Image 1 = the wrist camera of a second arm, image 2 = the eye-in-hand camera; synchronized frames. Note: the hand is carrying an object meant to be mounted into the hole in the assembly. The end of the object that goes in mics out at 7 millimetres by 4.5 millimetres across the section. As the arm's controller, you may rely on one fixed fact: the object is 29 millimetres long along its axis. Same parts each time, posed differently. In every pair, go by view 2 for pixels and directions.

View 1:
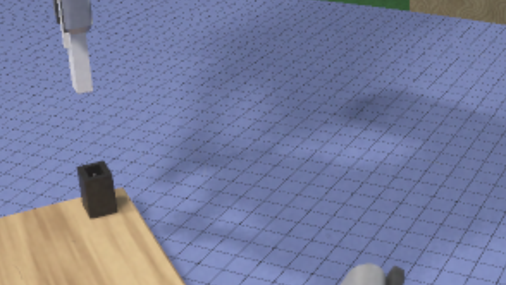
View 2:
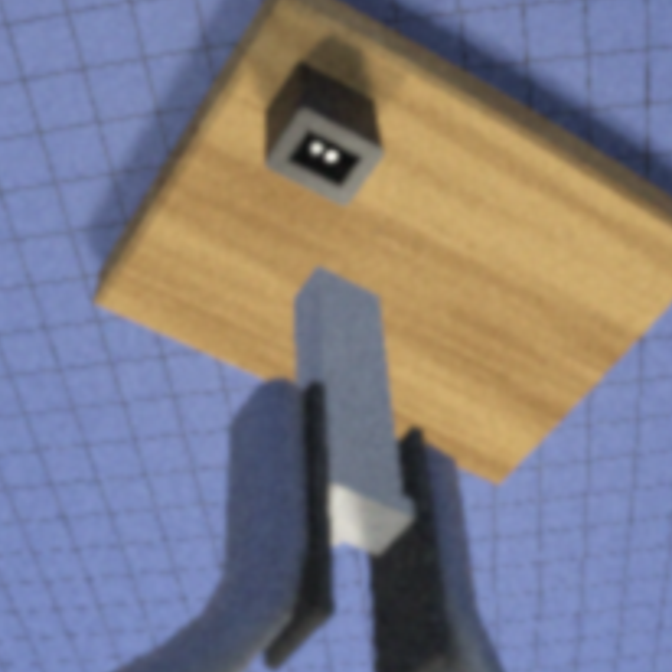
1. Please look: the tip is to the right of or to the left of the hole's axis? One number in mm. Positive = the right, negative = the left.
0.0
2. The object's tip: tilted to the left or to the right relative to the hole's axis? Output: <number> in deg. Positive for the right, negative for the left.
0
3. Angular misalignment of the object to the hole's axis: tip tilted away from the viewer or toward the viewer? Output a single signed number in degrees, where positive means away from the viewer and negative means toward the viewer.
0
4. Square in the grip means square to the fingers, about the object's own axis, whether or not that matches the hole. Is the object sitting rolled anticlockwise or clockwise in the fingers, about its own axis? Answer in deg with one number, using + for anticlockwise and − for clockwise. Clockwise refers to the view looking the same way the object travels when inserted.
0
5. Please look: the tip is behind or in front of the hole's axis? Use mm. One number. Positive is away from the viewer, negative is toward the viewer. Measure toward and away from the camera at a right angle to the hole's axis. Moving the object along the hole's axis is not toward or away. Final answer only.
0.0
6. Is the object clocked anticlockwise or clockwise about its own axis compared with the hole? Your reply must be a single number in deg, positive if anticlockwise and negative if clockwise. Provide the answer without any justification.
0
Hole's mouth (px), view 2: (324, 159)
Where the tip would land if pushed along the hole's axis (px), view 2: (324, 159)
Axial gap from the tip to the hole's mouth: 26.1 mm

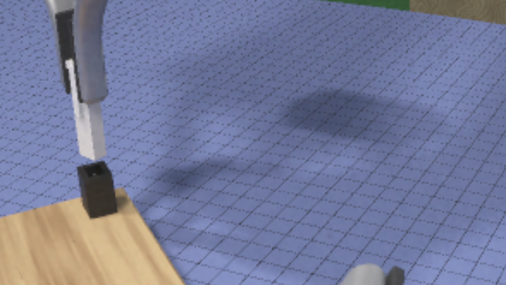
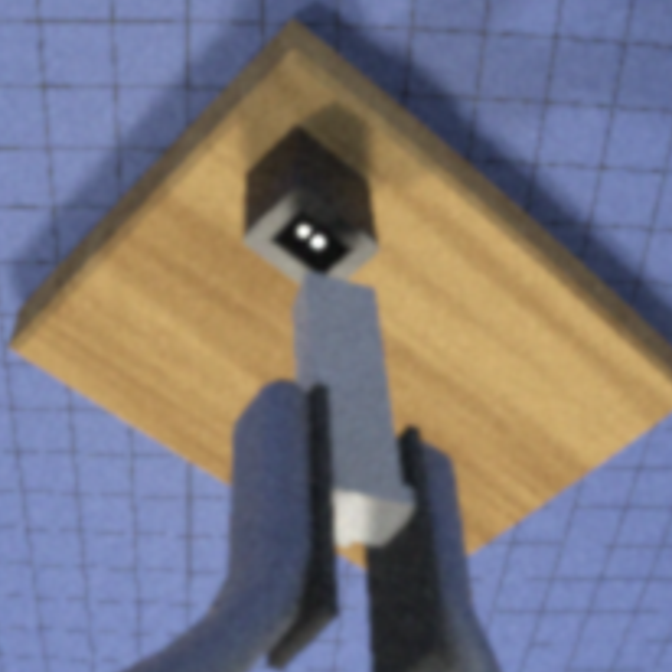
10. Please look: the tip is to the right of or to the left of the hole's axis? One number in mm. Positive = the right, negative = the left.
1.8
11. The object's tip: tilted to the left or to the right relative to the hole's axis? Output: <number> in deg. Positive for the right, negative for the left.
-1
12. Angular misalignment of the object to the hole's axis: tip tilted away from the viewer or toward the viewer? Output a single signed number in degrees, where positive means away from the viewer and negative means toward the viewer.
0
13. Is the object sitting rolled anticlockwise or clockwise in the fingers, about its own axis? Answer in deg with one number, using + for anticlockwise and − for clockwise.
15
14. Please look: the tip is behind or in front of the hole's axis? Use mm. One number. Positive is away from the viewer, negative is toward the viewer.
2.0
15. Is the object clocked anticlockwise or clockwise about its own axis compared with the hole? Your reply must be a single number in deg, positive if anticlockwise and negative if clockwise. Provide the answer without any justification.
26
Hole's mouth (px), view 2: (311, 245)
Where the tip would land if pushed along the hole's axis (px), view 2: (330, 259)
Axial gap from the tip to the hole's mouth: 6.1 mm

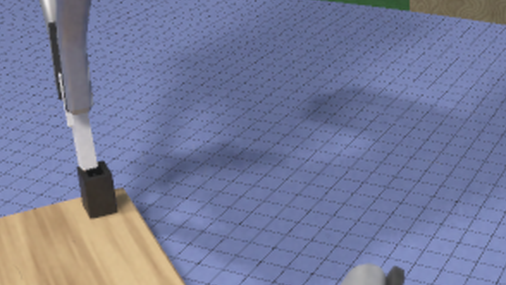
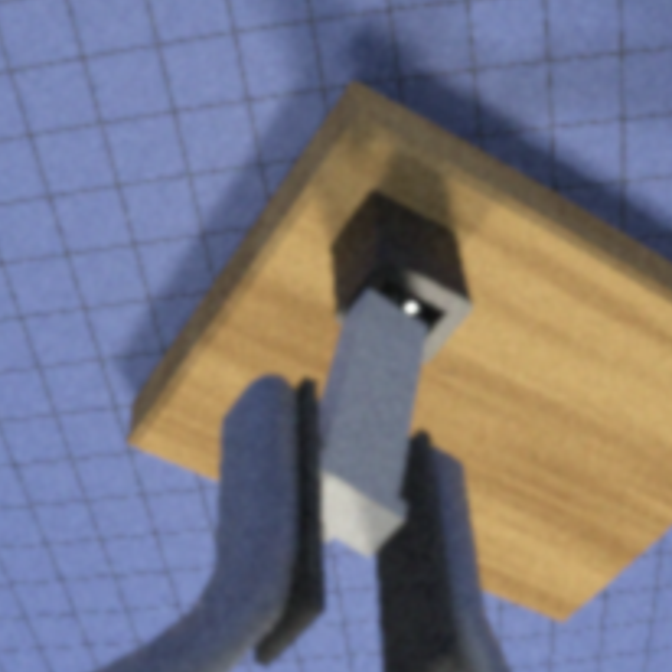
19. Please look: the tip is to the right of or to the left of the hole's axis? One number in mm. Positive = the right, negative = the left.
-1.9
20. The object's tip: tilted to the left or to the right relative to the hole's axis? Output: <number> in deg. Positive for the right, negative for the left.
10
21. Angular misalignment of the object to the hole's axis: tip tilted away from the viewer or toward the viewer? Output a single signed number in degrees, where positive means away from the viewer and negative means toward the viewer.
9
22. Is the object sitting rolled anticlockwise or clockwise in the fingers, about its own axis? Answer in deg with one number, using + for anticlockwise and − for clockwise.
0
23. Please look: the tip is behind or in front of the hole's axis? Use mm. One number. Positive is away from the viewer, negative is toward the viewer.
0.1
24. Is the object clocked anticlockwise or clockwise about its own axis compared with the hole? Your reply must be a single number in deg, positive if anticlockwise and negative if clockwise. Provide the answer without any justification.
0
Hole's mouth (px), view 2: (404, 313)
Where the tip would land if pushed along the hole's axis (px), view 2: (385, 316)
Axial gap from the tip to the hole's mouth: 0.9 mm

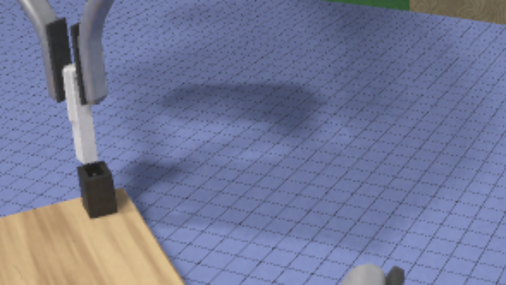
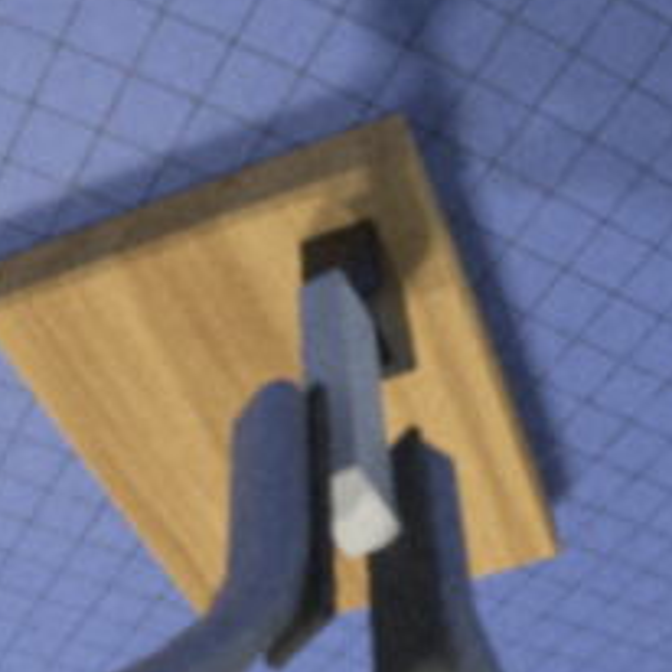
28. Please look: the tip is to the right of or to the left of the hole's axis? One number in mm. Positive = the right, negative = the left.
-2.2
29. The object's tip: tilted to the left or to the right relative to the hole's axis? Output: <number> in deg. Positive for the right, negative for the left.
0
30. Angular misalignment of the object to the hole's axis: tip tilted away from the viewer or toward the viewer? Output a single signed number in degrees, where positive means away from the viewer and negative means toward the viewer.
5
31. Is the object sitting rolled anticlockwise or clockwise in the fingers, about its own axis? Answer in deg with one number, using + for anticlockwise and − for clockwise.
-30
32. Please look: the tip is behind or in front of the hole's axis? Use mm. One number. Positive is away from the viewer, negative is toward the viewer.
-6.3
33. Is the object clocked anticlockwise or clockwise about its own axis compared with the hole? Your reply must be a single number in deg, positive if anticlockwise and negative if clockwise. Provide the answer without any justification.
8
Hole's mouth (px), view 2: (362, 344)
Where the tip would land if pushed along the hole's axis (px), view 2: (334, 298)
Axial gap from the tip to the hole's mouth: 0.8 mm

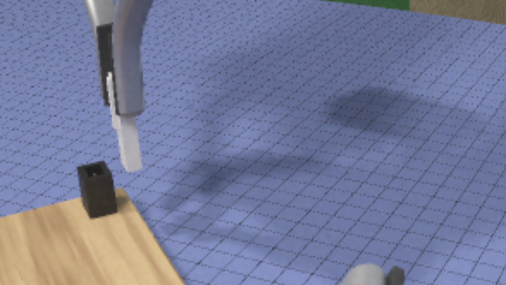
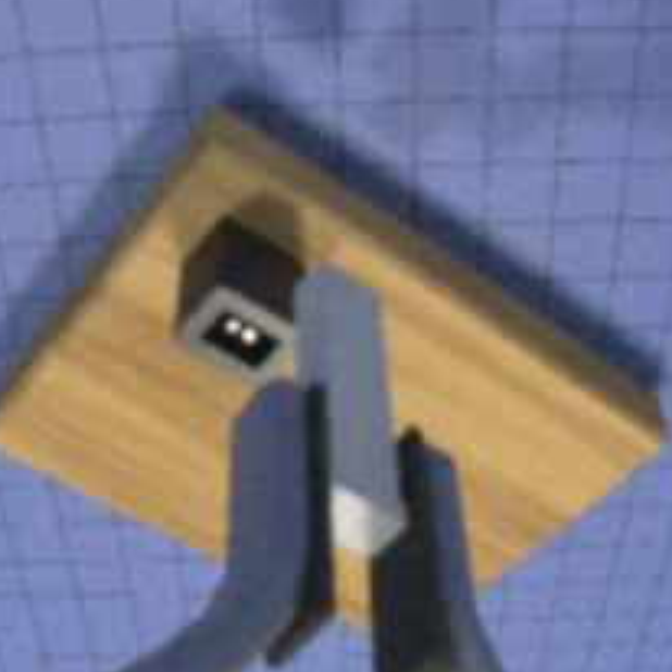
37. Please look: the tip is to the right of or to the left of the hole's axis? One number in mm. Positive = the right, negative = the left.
9.6
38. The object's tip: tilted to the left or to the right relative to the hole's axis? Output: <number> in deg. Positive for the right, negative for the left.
0
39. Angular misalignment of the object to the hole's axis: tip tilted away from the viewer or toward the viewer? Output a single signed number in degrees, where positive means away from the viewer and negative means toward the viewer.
-1
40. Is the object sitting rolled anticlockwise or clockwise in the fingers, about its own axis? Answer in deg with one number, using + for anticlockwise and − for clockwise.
-6
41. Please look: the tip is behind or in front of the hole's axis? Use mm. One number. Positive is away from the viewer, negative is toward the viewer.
-6.3
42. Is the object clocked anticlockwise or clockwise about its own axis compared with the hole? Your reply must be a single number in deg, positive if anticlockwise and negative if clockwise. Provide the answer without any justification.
0
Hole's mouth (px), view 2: (240, 340)
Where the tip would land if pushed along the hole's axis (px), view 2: (337, 288)
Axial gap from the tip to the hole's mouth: 0.2 mm
